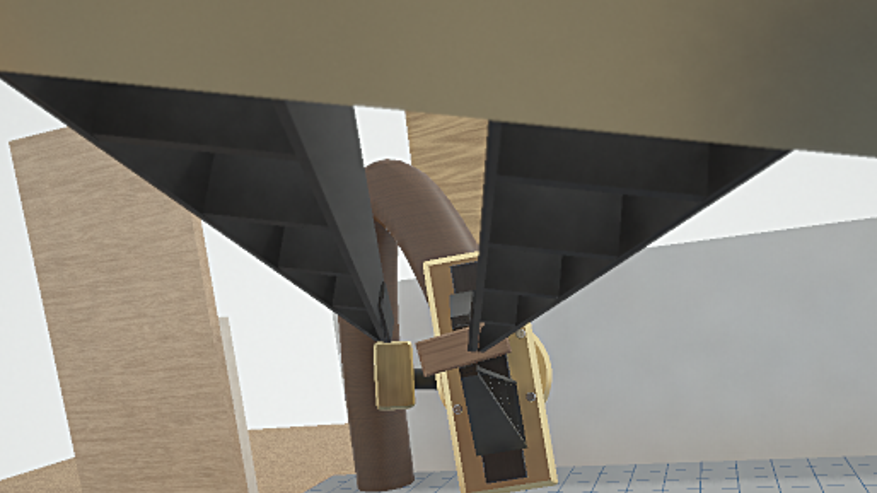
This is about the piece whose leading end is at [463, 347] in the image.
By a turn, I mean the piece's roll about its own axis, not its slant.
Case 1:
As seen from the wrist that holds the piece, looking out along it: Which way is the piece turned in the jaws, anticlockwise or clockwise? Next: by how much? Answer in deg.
Clockwise, 6°
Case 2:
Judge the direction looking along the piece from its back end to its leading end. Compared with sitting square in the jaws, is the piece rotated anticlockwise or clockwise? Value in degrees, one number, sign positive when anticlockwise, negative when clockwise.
-6
